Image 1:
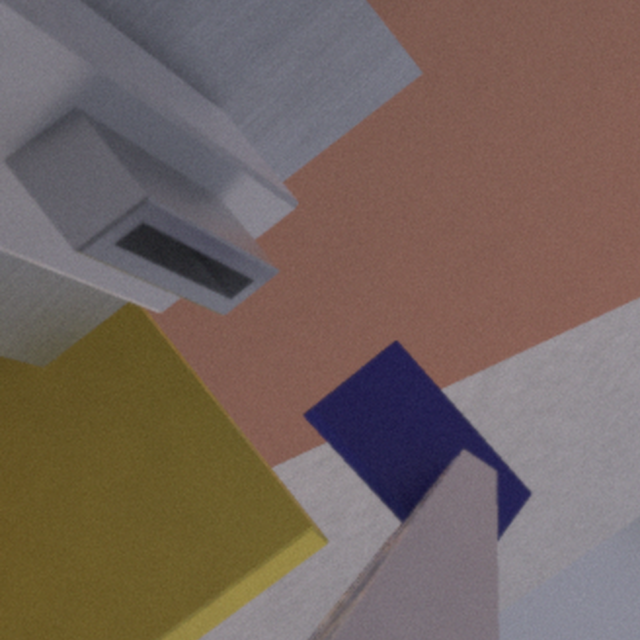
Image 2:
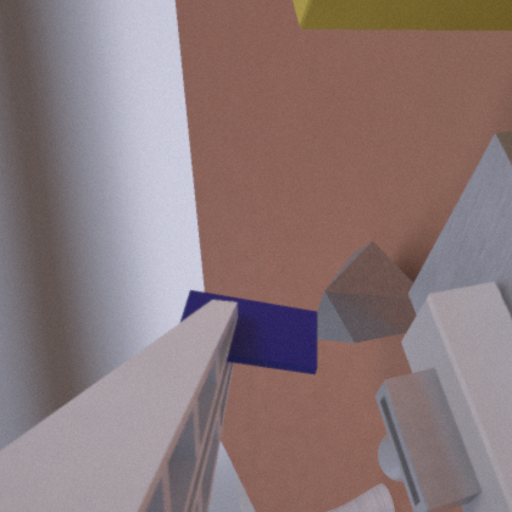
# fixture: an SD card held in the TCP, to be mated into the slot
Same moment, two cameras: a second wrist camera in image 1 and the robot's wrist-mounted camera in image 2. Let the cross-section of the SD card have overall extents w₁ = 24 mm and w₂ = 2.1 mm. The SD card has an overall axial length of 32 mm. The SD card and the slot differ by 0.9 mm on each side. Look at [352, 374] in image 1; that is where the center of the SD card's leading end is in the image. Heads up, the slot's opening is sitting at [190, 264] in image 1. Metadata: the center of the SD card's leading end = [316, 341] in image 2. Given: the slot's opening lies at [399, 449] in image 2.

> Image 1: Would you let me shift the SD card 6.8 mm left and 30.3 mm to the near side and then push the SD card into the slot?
No. Tilt the SD card's back end 3° left and 22° to the near side, pivoting on its leading end. Turn it 28° clockwise, as seen from its back end. Then make that move, and push it straight in.

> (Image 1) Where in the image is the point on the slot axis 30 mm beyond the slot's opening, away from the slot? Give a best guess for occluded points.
[343, 453]

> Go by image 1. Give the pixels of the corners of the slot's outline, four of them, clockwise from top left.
[113, 244], [142, 221], [255, 280], [230, 299]

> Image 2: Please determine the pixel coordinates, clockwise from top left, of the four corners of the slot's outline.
[383, 394], [420, 501], [415, 506], [380, 401]

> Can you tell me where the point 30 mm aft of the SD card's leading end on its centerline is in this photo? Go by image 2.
[189, 321]

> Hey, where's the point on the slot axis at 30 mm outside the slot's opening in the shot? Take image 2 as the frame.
[270, 486]

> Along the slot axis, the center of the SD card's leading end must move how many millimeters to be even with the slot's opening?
11.1 mm

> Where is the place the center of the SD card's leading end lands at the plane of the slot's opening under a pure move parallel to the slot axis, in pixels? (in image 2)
[359, 332]

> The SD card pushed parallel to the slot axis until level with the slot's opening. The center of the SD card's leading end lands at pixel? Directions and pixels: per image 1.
[305, 318]

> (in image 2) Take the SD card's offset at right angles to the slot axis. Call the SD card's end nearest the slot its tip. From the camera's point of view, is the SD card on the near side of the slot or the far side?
The far side.

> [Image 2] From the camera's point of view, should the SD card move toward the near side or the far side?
Toward the near side.
